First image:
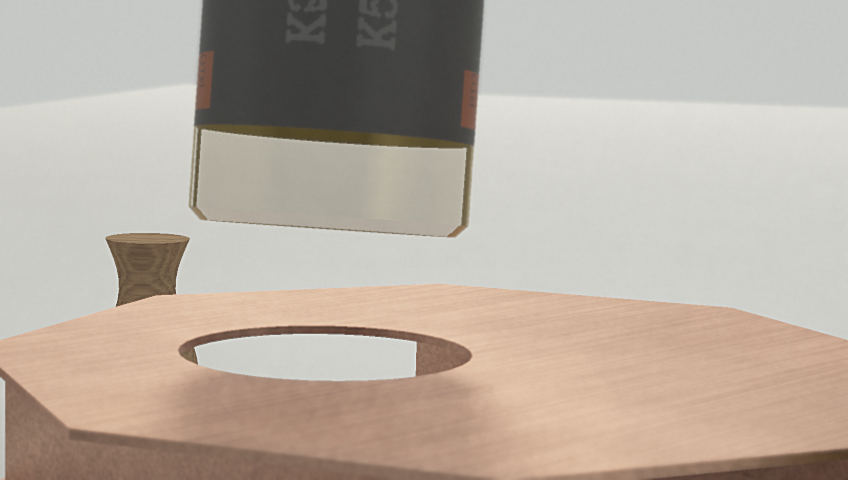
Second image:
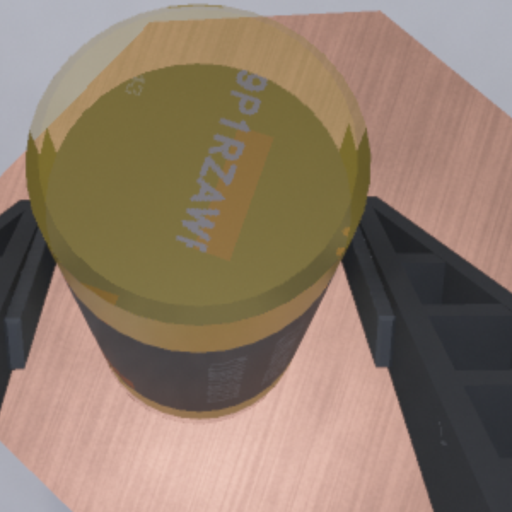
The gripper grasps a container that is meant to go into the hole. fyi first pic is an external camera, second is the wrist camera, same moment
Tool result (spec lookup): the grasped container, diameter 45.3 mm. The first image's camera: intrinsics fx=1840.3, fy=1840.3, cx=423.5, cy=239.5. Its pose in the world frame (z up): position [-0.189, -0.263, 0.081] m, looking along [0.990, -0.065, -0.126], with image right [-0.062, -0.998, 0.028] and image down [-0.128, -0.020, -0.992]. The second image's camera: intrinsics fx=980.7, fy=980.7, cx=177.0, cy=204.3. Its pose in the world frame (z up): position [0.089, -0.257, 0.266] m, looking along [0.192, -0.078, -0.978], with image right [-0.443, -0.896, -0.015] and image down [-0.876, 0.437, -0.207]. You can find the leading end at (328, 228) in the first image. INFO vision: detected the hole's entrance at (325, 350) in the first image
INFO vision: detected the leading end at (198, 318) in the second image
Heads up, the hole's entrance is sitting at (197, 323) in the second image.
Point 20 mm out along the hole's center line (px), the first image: (328, 229)
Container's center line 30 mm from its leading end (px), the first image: (341, 43)
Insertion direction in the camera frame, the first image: [-0.03, 0.99, 0.13]
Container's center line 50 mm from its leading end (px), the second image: (198, 256)
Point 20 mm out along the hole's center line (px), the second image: (197, 315)
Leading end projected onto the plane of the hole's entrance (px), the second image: (198, 325)
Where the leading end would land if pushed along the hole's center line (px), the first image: (325, 351)

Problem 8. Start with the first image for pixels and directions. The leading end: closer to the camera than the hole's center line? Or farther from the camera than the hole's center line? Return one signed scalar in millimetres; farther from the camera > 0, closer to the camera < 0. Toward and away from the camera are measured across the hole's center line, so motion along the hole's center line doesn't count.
-1

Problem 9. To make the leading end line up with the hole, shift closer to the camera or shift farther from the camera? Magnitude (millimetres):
Farther, 1 mm

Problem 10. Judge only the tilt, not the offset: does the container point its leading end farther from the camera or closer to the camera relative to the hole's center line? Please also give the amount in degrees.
Closer, 7 degrees

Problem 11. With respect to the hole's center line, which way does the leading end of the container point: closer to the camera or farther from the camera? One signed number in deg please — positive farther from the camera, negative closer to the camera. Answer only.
-7

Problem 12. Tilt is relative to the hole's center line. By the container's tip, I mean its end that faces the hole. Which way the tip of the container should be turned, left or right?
It should be turned to the right.

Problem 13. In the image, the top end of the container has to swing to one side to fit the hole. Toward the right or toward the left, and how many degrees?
Toward the left, 3°

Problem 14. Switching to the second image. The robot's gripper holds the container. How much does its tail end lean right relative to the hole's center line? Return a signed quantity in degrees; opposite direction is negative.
0

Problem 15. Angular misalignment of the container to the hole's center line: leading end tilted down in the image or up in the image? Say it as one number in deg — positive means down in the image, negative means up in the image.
7
